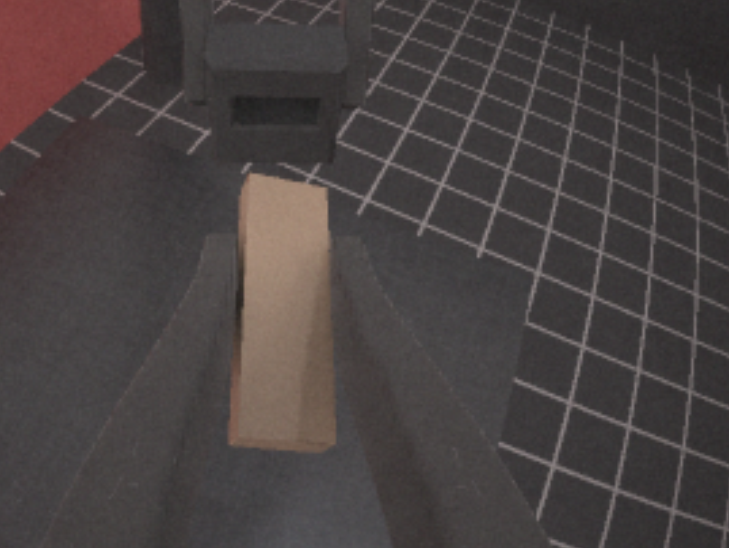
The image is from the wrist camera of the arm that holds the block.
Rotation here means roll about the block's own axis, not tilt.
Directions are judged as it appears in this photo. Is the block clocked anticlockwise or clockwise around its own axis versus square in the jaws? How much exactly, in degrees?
clockwise, 15°
